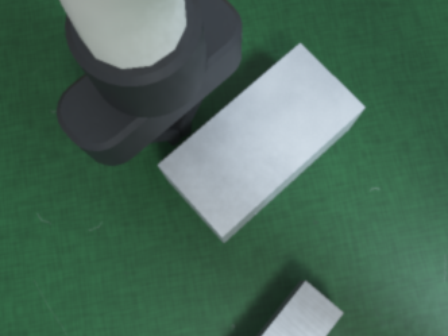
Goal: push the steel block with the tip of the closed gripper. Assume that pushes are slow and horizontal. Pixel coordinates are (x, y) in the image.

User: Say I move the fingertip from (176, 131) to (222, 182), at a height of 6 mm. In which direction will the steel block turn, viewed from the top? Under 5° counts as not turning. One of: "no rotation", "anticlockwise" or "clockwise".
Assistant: anticlockwise
